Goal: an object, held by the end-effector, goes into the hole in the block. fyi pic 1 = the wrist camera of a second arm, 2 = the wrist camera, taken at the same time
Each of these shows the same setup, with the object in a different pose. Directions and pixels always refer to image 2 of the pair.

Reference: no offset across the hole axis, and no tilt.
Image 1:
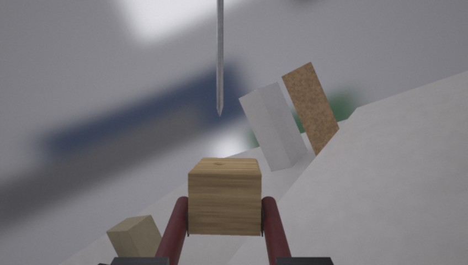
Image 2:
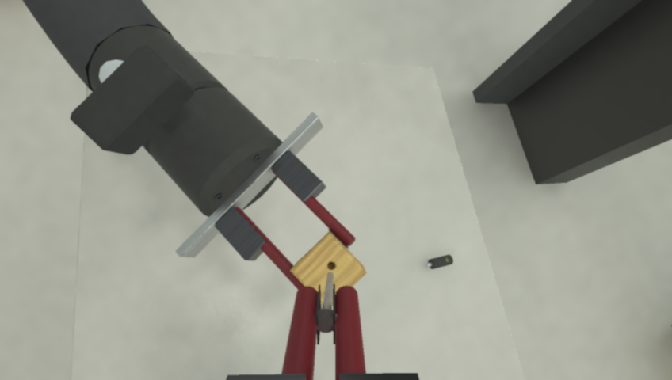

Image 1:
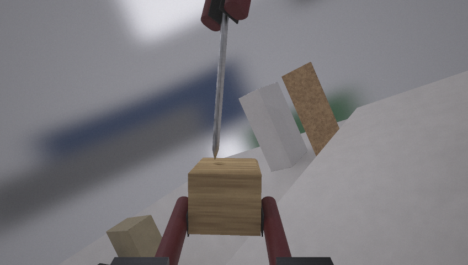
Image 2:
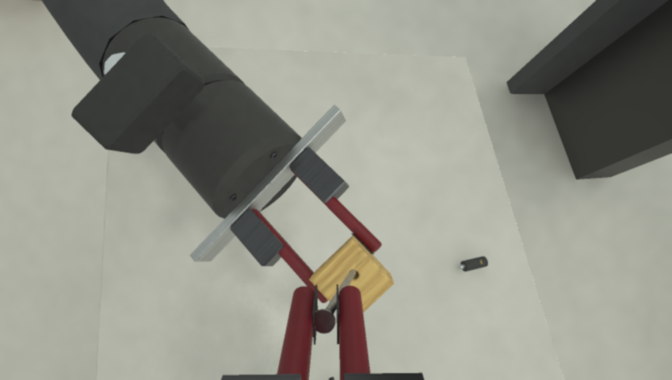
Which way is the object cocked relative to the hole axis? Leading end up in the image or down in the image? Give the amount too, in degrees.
up, 1°
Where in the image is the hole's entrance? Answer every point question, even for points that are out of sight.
(354, 275)

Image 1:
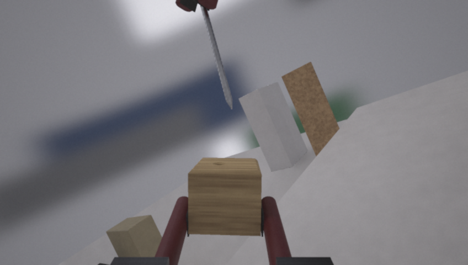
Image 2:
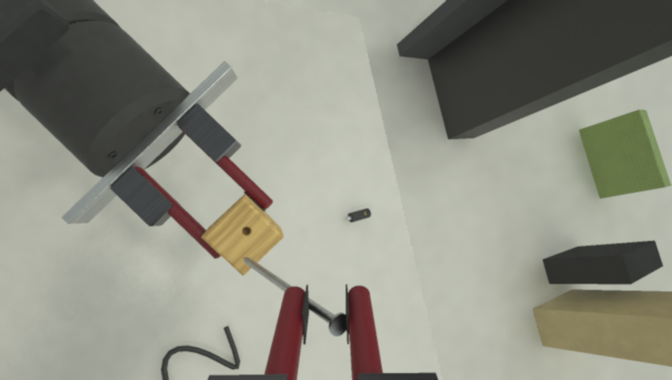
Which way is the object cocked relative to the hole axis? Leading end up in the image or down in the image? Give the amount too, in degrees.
up, 2°
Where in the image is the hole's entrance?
(246, 231)

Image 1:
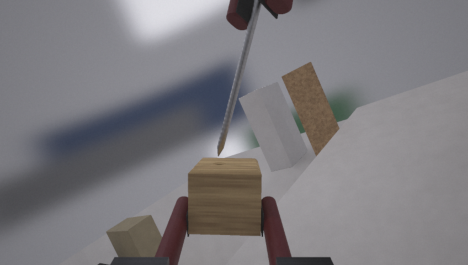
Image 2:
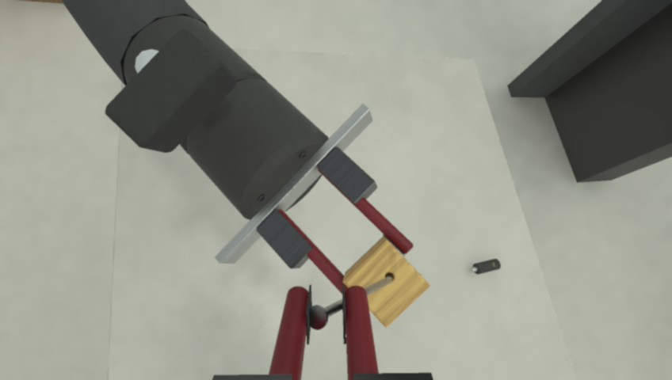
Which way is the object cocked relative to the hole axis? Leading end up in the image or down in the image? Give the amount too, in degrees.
down, 2°
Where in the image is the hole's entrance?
(389, 277)

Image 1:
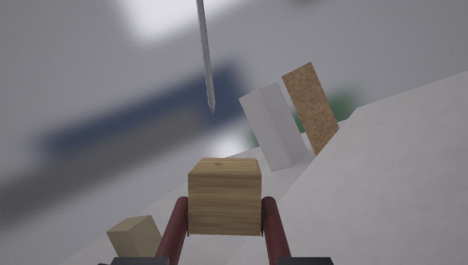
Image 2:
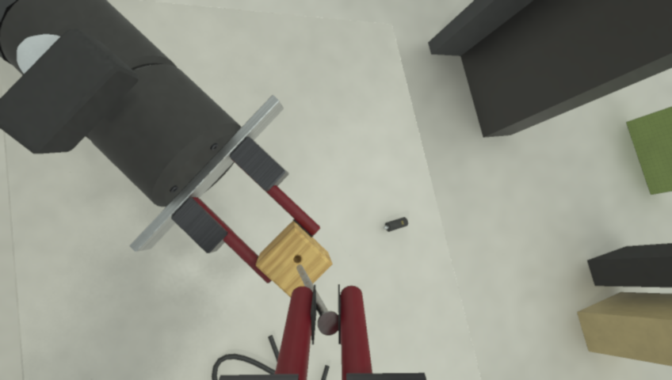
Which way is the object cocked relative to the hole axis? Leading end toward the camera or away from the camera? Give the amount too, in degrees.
away, 4°
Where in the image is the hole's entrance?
(297, 259)

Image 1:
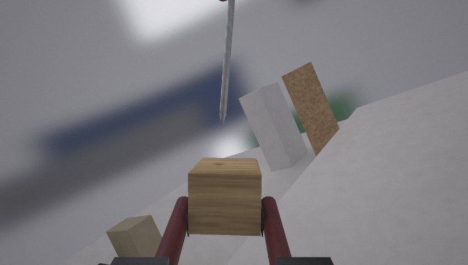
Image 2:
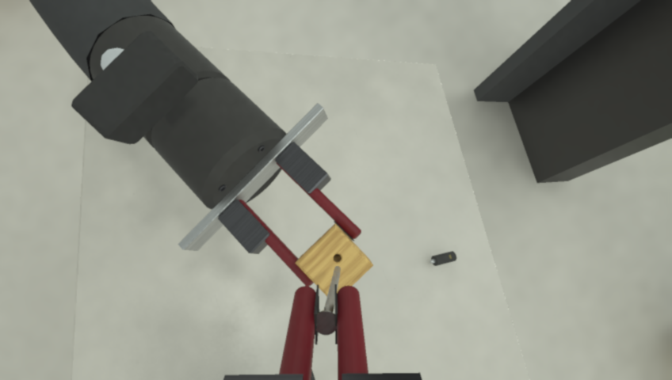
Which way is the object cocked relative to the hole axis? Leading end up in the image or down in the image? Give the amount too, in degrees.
up, 3°
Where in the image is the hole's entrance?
(337, 258)
